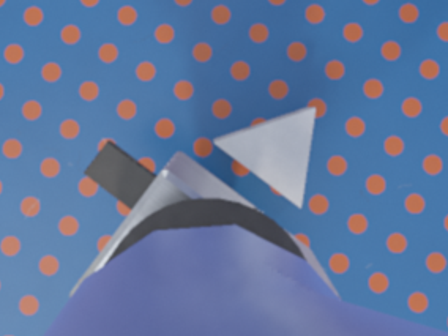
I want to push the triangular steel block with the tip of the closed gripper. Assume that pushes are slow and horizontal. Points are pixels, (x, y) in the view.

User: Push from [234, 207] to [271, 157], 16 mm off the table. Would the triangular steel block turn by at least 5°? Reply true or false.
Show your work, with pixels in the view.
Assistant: In the view, it goes mostly up.
The center of mass is at [274, 150].
The push's line passes through the center of mass.
Pushing up, through the center of mass, slides it with almost no turn.
Answer: false
